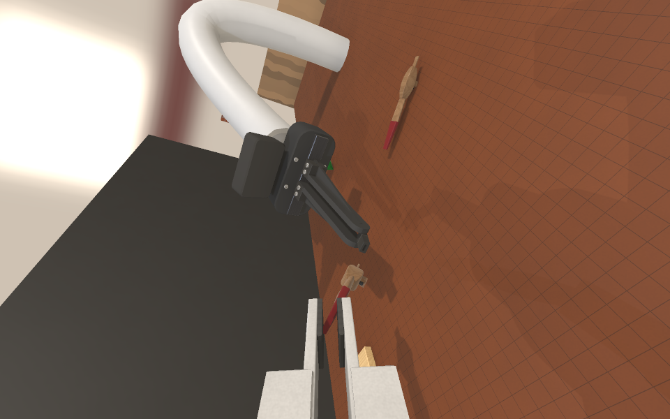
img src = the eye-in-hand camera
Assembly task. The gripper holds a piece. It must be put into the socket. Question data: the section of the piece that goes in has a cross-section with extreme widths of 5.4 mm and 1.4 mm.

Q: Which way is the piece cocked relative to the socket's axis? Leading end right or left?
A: Right

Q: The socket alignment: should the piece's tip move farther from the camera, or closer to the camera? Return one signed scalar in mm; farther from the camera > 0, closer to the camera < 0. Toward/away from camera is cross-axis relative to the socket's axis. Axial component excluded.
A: -1.8

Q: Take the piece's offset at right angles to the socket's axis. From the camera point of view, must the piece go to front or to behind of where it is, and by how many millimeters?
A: To front, 1.8 mm

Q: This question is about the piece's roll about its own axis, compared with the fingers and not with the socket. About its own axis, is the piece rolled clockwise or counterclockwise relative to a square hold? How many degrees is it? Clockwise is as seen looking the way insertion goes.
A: Unclear from this view: somewhere between 63° clockwise and 23° clockwise. I'd look again from closer, or from another side.

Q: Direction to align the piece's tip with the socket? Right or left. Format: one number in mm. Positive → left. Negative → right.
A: -8.5

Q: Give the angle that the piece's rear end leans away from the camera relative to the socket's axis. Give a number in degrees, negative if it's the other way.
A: -23

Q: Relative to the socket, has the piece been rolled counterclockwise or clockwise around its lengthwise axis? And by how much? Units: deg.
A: Can't tell exactly from this view: somewhere between 16° clockwise and 24° counterclockwise. A closer look or another angle would help.

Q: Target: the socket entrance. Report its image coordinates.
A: (364, 247)

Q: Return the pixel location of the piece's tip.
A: (357, 267)

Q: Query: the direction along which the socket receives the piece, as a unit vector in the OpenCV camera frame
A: [-0.04, -0.39, 0.92]

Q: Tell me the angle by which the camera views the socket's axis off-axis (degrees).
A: 32°

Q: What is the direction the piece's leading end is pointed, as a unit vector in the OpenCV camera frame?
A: [0.20, -0.03, 0.98]

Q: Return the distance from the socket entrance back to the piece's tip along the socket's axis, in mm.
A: 21.5 mm

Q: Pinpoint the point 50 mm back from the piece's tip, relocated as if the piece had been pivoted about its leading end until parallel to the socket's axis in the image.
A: (367, 317)

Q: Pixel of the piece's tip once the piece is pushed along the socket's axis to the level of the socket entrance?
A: (354, 251)
